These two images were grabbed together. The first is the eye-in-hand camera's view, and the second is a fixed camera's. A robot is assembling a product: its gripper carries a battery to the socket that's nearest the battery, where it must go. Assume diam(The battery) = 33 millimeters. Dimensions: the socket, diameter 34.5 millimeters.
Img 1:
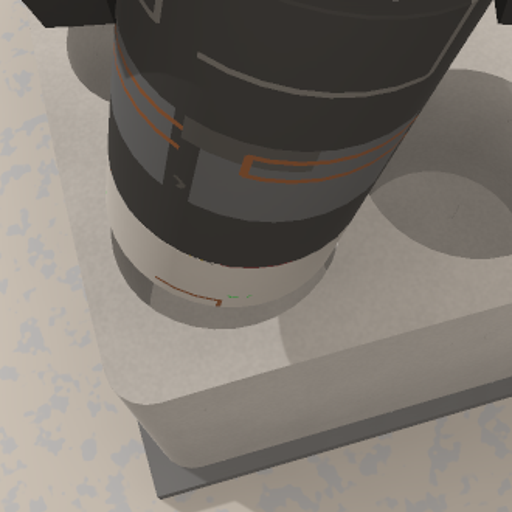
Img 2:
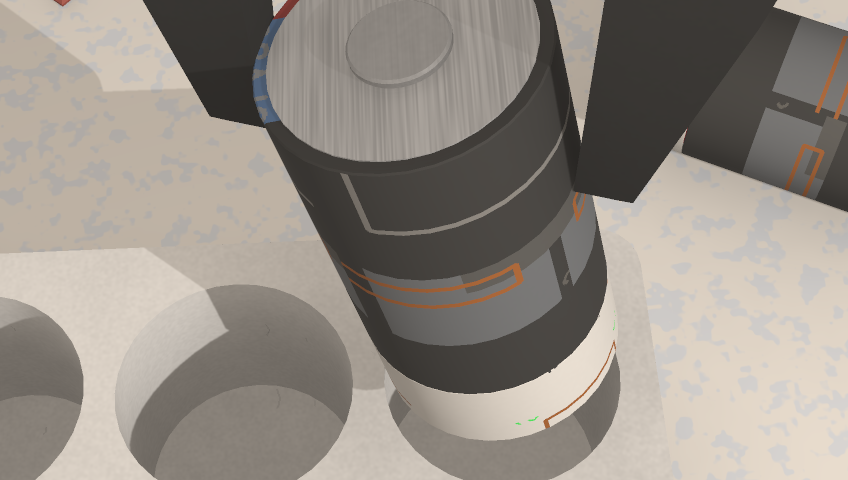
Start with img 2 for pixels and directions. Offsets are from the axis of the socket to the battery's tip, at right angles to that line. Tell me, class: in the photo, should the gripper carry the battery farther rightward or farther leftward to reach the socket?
It should carry it farther rightward.
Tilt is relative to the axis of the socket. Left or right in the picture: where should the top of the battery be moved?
Right
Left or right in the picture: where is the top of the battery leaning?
Left
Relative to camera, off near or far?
Far
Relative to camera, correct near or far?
Near
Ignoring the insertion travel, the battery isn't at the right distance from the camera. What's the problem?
It's too far from the camera.
